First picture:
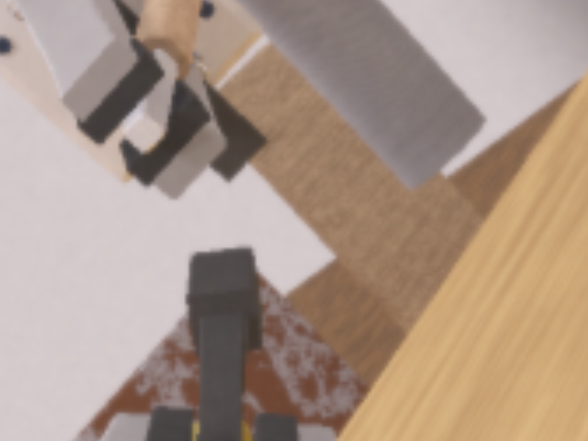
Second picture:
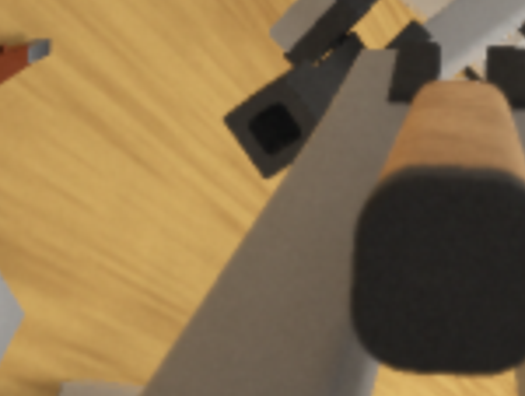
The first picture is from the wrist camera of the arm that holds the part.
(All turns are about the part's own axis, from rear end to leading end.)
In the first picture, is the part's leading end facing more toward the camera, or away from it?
away

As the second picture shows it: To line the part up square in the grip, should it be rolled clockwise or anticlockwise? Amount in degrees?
anticlockwise, 12 degrees
